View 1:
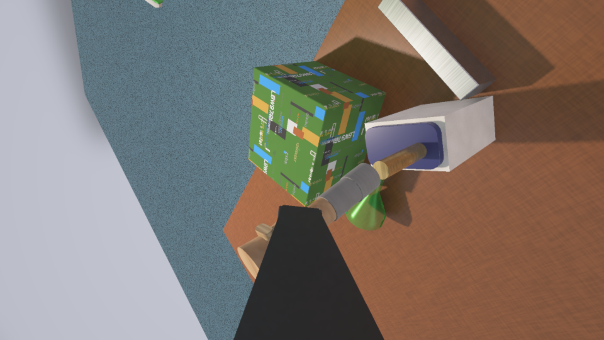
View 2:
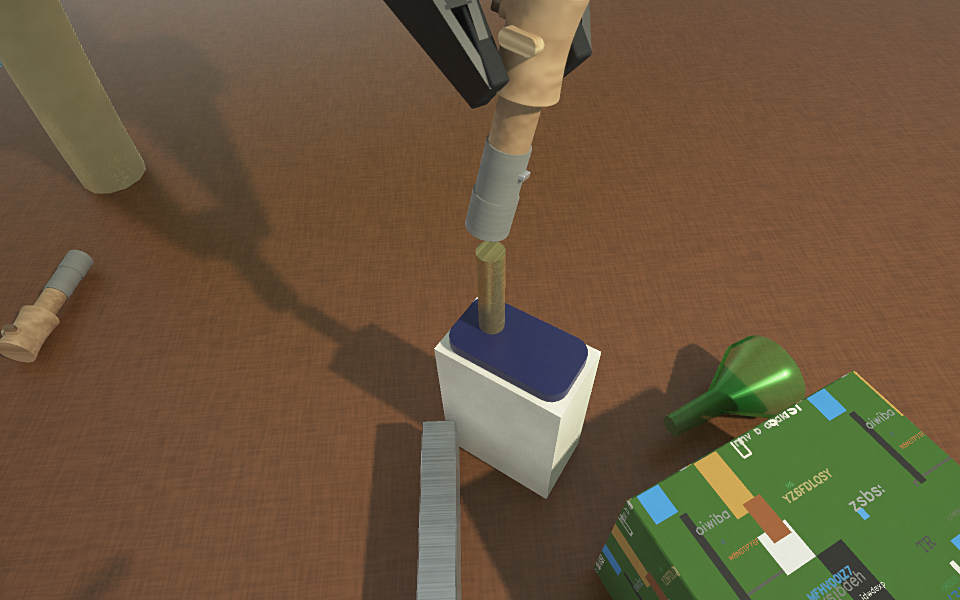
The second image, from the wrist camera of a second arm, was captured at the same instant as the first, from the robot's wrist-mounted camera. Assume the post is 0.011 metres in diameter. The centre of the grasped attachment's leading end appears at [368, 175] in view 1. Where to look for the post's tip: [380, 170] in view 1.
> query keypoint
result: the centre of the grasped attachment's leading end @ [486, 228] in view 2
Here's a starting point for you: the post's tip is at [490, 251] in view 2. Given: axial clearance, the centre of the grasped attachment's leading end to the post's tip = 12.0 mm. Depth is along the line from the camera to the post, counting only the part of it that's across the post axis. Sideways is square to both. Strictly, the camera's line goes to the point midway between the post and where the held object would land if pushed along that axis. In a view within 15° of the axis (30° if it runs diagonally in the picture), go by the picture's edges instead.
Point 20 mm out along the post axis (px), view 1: [359, 181]
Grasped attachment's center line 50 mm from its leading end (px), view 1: [300, 229]
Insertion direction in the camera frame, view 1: [0.73, -0.29, 0.62]
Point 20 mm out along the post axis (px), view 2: [490, 209]
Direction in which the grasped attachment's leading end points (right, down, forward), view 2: [-0.20, 0.71, 0.67]
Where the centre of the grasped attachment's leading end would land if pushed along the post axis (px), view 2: [487, 252]
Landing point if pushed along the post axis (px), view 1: [381, 168]

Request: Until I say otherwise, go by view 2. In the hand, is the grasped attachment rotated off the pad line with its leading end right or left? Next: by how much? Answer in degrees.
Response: Left, 15°

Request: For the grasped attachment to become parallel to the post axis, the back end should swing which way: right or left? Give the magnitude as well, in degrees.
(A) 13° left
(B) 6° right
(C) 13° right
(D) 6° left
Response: A

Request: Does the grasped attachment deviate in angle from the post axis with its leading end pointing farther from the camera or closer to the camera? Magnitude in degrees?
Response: Closer, 7°

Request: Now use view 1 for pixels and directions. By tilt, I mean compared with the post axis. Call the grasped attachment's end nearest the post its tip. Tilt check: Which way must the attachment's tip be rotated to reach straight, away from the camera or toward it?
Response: The tip must be rotated 12° away from the camera.

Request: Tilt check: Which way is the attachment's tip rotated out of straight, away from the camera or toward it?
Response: The tip is rotated 12° toward the camera.
